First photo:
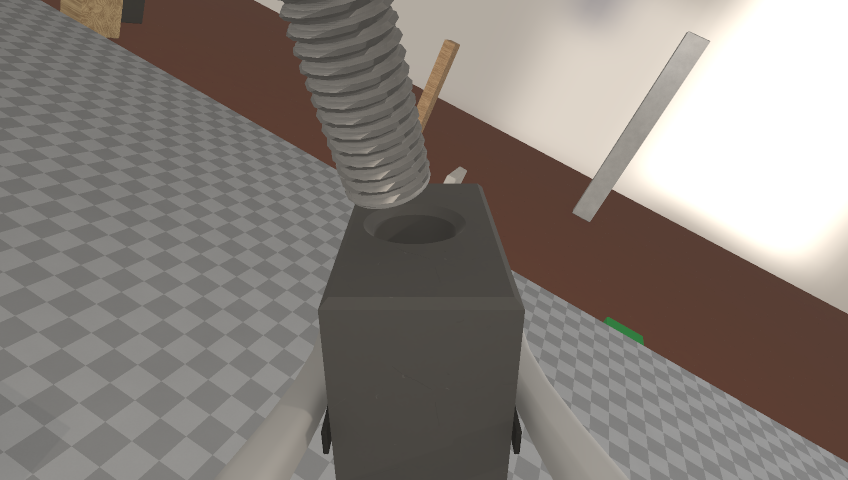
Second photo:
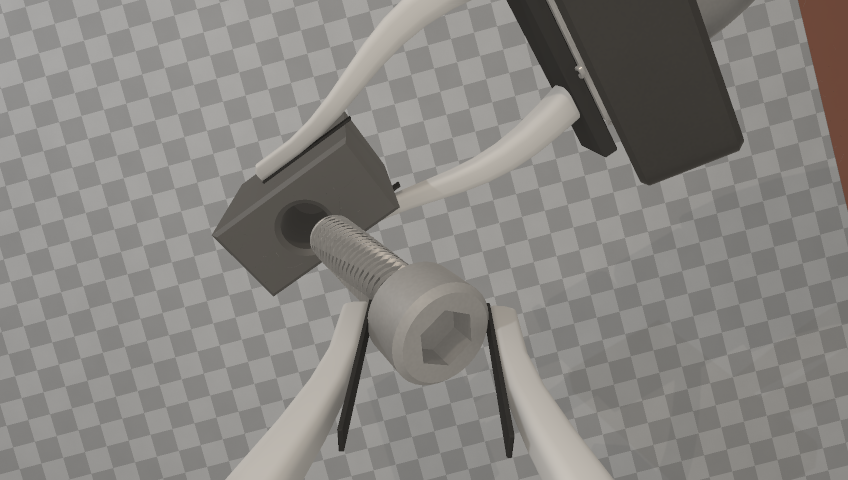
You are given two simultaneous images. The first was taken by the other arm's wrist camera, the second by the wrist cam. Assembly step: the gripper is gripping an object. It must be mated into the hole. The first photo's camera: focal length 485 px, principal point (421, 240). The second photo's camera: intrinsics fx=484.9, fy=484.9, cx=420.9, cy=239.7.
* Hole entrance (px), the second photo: (305, 228)
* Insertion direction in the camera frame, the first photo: [0.00, 0.91, 0.42]
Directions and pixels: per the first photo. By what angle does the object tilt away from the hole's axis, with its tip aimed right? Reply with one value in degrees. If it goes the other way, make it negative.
11
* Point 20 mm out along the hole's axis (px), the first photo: (414, 123)
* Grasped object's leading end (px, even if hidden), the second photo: (332, 237)
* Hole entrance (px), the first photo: (414, 222)
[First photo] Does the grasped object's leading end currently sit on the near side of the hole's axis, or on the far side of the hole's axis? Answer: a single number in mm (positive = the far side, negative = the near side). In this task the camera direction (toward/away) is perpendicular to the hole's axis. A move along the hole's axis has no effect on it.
-7.8
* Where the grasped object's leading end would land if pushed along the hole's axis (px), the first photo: (390, 238)
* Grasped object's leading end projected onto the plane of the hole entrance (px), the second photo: (332, 224)
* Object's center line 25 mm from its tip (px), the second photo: (364, 265)
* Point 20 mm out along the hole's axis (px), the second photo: (302, 252)
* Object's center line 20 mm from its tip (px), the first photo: (358, 78)
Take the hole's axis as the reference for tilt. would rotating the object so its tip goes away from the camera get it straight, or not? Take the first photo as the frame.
no
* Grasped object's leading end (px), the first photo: (388, 182)
